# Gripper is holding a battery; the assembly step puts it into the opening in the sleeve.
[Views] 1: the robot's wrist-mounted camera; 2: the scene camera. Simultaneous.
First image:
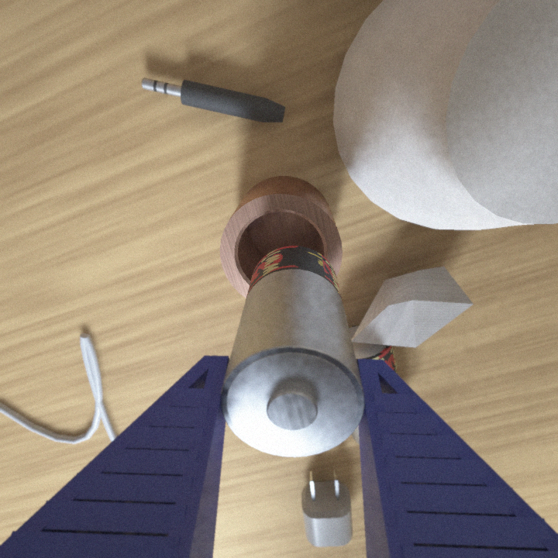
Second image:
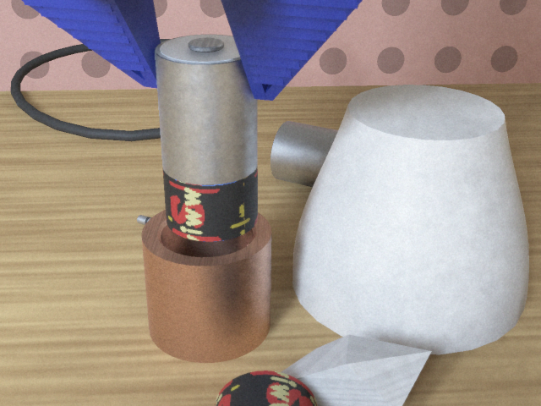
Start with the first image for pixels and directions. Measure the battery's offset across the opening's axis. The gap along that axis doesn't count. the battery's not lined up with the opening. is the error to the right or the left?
to the right

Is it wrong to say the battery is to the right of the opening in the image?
No

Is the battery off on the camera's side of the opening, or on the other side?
the other side

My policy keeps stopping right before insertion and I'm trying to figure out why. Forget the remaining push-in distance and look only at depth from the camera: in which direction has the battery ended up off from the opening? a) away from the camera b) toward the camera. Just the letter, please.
a
